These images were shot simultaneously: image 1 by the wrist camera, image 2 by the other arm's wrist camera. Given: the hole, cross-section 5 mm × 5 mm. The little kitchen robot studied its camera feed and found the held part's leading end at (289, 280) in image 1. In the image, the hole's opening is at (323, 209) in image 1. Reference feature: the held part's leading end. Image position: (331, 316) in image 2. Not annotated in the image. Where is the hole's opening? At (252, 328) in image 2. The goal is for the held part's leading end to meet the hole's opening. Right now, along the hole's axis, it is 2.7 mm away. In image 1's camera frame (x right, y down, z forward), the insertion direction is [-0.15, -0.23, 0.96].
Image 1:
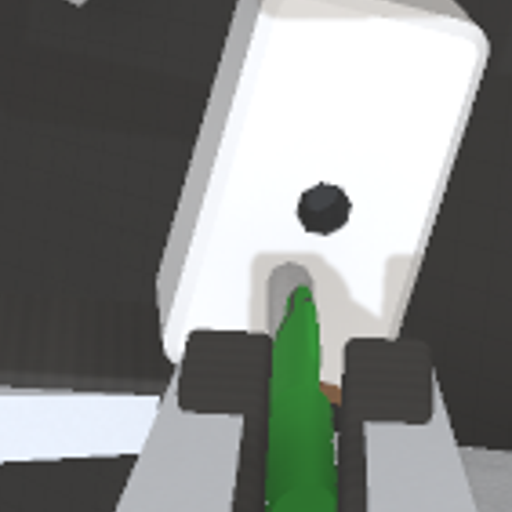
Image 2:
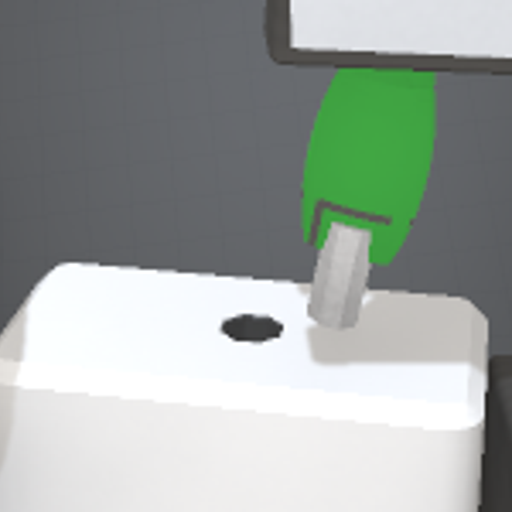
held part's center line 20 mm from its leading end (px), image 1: (296, 402)
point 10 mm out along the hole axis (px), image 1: (338, 246)
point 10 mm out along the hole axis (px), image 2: (254, 221)
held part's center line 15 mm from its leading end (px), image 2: (368, 157)
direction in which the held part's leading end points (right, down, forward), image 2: [-0.18, 0.93, 0.32]
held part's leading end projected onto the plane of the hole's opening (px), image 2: (330, 345)
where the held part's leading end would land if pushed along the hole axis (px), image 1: (286, 270)

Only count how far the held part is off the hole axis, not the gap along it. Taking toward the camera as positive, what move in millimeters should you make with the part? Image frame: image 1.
5 mm

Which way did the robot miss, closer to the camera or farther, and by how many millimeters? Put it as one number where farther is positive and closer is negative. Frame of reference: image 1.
+5 mm

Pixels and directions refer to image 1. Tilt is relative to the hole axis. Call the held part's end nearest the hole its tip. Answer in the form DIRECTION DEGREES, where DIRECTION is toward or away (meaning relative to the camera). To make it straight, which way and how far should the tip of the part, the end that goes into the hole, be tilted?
away 7

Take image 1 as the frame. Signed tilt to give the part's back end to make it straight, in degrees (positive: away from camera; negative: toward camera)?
-7°

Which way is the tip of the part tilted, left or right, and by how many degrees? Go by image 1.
Right, 8 degrees
